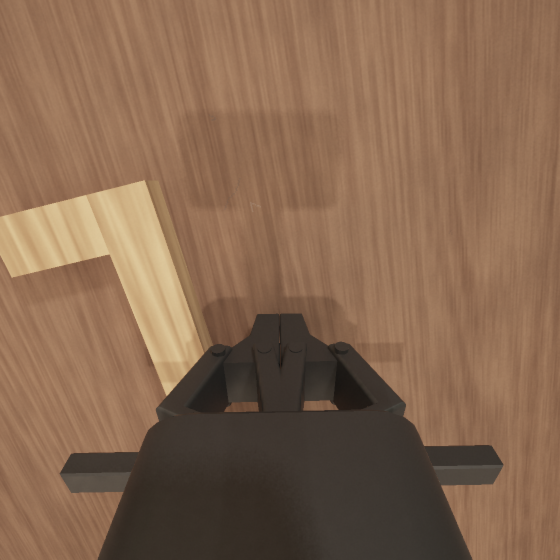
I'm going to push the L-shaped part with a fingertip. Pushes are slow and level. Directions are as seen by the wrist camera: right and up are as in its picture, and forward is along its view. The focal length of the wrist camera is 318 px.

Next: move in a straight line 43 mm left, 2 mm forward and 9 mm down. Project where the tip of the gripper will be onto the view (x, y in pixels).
[176, 353]

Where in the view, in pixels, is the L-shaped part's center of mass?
[138, 288]

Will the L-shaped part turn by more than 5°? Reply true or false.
true

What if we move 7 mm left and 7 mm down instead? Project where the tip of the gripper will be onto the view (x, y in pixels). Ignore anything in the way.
[263, 348]
